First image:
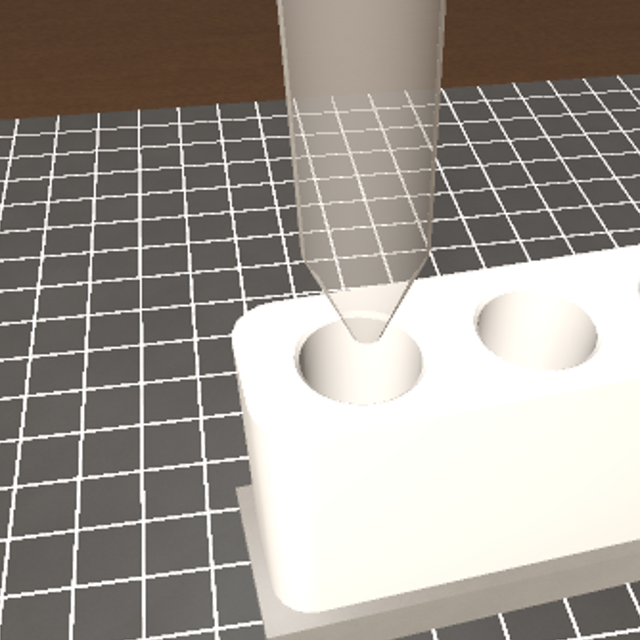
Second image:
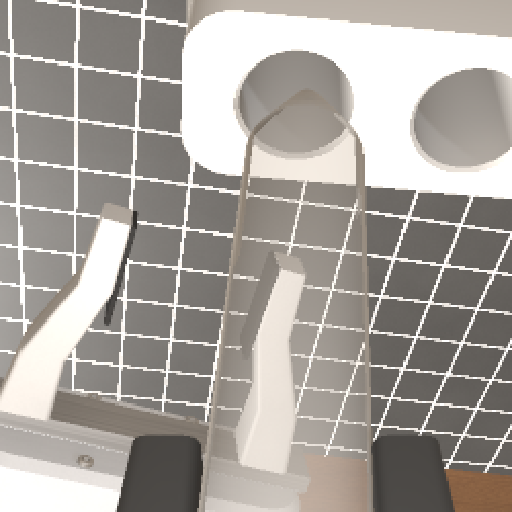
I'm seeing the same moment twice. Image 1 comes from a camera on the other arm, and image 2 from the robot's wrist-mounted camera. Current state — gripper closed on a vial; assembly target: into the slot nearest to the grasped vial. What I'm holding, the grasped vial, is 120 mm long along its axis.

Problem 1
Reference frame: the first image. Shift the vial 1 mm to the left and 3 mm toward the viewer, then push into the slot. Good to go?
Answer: No. Swing the vial's back end 2° to the right, pivoting on its tip. Then make that move, and guide it straight in.
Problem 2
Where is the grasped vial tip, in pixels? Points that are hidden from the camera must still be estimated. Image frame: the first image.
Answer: (366,334)
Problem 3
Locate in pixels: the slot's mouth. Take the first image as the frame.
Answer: (361,355)
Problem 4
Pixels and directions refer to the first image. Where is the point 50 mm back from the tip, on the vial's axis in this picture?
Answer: (362,89)
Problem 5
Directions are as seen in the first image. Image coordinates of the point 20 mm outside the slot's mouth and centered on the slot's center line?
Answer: (363,276)
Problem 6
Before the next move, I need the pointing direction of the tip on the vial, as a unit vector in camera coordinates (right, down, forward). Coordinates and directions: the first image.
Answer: [0.03, 0.63, 0.78]
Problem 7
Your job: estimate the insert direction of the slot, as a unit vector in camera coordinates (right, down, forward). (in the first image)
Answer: [-0.01, 0.62, 0.78]
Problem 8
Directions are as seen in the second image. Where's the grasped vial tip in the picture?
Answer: (307,101)
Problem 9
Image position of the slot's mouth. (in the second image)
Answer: (296,106)
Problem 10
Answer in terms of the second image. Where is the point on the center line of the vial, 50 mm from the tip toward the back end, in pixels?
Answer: (299,249)
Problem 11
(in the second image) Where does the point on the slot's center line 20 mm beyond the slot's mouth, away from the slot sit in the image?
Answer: (296,160)
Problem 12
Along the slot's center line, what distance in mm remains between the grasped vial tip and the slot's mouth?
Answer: 3 mm
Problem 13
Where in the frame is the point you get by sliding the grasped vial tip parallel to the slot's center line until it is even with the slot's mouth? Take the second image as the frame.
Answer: (307,95)
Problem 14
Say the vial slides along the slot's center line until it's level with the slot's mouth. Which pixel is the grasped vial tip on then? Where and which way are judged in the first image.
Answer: (366,343)
